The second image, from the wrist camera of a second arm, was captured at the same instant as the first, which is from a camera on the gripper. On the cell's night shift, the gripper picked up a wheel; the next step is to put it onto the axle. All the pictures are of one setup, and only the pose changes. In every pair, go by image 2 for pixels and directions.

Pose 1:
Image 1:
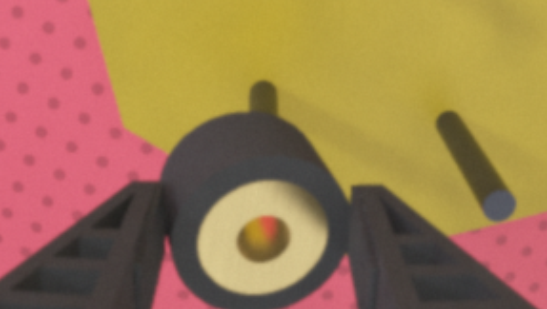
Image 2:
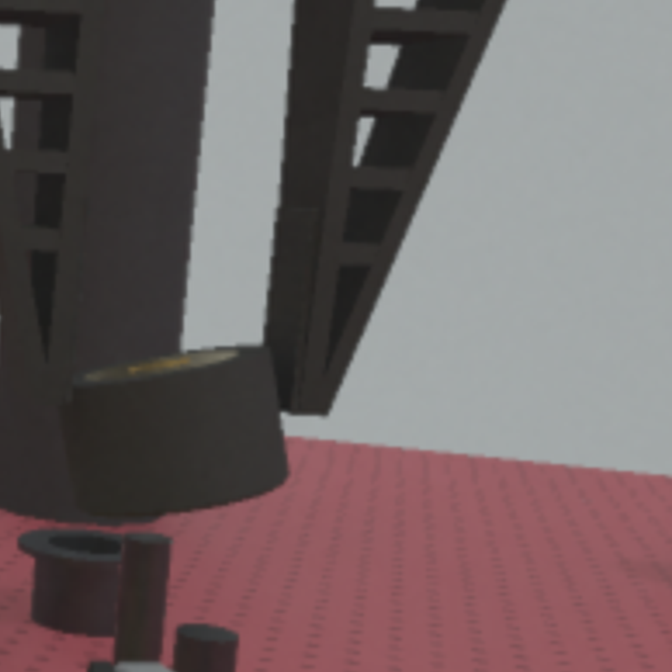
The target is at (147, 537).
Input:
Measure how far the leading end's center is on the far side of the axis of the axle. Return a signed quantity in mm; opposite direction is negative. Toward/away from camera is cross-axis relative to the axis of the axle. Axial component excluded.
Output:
1
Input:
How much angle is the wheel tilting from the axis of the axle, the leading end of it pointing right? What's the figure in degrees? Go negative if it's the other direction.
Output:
14
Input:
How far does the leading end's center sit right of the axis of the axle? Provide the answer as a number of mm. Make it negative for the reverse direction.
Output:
4
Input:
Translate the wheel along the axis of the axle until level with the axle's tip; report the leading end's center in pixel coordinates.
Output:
(176, 538)

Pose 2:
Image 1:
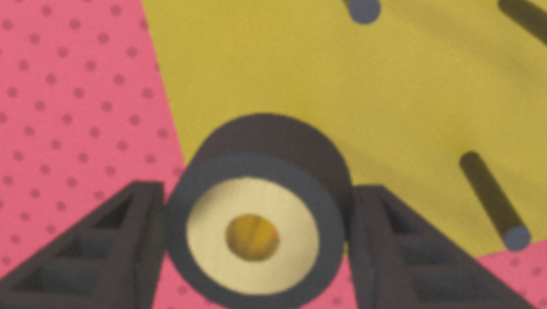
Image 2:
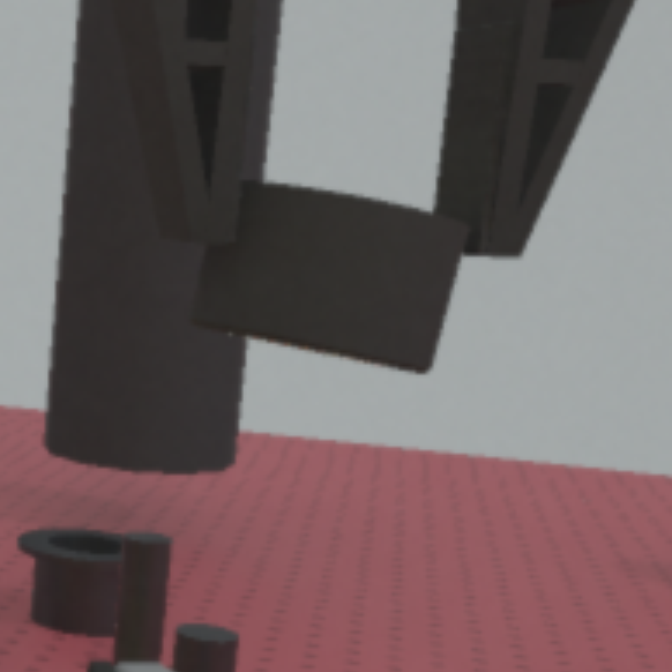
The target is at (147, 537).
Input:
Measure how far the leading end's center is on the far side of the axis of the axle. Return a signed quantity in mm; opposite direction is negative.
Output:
-14
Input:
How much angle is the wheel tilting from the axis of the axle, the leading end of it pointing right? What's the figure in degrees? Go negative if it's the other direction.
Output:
-8
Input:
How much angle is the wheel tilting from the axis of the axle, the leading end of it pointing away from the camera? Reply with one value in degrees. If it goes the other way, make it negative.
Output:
-5
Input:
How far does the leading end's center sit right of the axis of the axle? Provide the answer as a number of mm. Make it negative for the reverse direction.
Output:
19
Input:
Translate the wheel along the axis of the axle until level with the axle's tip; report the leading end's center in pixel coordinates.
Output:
(281, 575)
